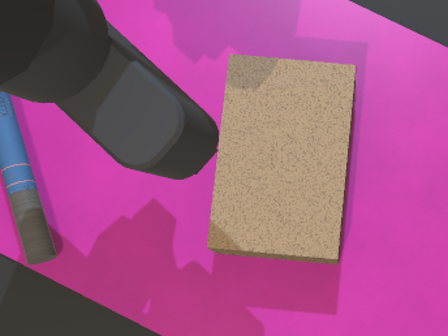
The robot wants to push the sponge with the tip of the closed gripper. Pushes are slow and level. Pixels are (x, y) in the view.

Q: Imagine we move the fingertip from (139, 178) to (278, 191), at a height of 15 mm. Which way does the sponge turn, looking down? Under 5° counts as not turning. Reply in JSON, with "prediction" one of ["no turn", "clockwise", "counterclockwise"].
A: {"prediction": "counterclockwise"}
